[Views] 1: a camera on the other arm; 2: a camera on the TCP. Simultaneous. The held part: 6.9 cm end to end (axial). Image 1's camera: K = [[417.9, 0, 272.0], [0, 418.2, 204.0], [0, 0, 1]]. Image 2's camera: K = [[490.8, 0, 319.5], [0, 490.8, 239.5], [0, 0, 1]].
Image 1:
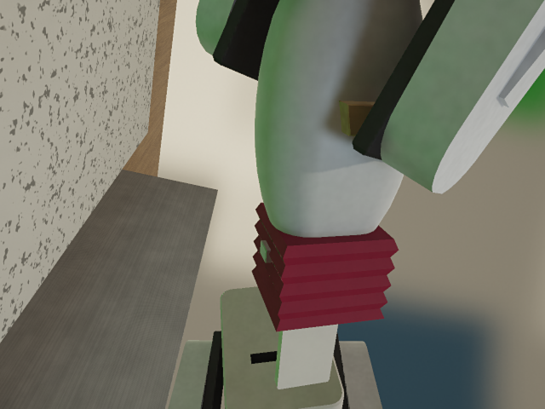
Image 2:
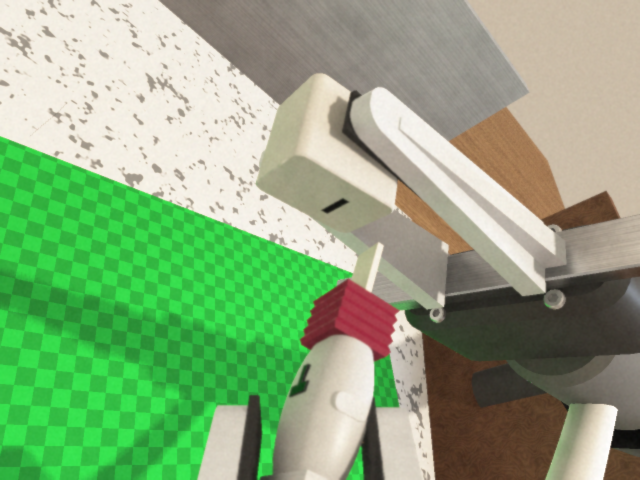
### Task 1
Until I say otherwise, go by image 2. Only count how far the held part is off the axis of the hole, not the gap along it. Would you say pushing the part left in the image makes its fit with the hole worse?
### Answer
No
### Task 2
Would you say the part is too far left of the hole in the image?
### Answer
No
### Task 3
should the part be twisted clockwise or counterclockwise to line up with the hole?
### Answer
clockwise
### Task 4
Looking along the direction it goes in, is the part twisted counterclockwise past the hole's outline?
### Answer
Yes.
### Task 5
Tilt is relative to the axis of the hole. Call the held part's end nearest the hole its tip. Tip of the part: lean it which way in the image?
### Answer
Left
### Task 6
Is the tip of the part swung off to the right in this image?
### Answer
Yes.
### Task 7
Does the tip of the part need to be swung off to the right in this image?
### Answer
No.
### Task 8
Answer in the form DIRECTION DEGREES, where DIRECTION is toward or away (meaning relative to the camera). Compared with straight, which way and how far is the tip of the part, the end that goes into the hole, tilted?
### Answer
away 11
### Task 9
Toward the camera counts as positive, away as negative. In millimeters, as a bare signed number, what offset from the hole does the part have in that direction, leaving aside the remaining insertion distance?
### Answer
-3.3
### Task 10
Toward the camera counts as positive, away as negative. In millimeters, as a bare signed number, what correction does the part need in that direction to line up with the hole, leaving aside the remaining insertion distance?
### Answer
3.3
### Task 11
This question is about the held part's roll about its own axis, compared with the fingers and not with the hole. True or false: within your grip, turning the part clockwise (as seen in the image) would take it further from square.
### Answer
True
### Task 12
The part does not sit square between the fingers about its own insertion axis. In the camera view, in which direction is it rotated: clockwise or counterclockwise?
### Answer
Clockwise
